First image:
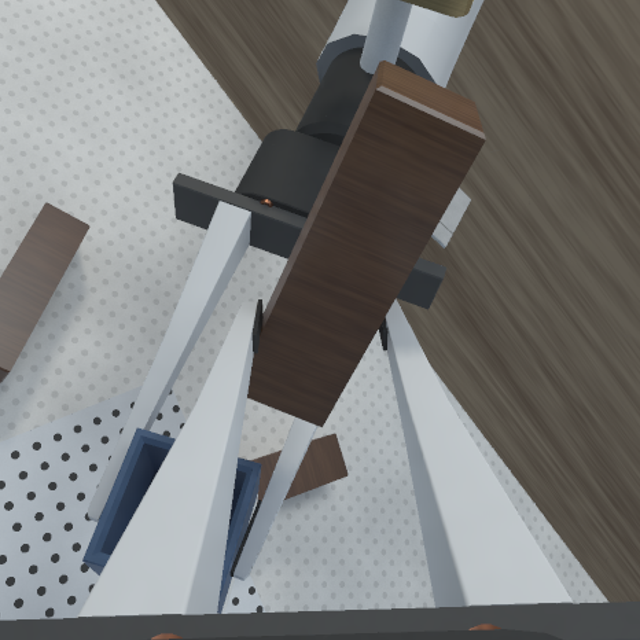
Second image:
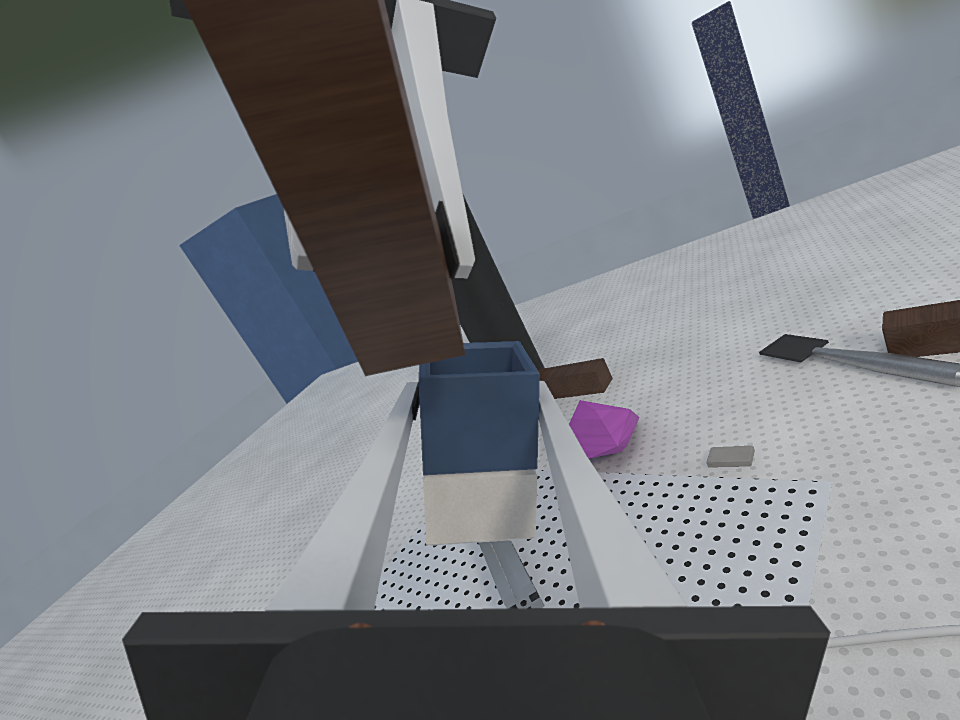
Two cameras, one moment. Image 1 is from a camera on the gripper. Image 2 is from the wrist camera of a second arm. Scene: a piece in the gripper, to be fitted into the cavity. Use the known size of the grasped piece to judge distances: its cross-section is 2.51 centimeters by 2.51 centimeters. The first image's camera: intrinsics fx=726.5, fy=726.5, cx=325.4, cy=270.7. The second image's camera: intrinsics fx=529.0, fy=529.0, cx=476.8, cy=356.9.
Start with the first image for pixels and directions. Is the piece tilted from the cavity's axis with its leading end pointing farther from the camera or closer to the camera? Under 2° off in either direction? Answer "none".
closer

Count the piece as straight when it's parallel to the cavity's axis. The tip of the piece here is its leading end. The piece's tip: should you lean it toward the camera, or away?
away

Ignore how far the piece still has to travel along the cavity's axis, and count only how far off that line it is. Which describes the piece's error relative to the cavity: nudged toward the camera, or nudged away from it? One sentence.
It's nudged away from the camera.

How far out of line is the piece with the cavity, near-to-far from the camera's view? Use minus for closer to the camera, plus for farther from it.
+28 mm

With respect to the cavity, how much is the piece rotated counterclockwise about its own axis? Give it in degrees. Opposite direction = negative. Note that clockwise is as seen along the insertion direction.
1

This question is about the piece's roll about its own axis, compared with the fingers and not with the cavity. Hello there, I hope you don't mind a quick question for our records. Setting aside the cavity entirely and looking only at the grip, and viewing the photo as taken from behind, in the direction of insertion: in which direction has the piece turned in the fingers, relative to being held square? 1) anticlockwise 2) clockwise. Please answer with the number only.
2

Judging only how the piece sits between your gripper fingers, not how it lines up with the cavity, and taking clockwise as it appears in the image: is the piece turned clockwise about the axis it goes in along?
Yes

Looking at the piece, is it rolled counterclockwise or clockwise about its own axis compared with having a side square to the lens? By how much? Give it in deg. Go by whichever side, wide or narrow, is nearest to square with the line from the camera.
counterclockwise, 8°

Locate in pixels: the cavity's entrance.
(175, 509)

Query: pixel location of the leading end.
(284, 383)

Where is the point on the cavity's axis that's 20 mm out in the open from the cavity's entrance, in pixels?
(170, 492)

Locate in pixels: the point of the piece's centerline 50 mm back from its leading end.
(359, 236)

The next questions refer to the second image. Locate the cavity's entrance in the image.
(474, 357)

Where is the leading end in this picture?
(412, 332)

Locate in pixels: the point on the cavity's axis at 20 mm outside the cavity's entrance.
(473, 299)

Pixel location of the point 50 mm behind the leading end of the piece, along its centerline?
(350, 152)

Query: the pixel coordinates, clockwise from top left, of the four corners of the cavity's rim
(429, 346), (512, 343), (527, 369), (429, 373)

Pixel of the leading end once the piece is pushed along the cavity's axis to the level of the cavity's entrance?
(416, 399)

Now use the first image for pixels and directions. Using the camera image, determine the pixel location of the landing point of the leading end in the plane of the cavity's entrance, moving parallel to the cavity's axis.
(280, 406)
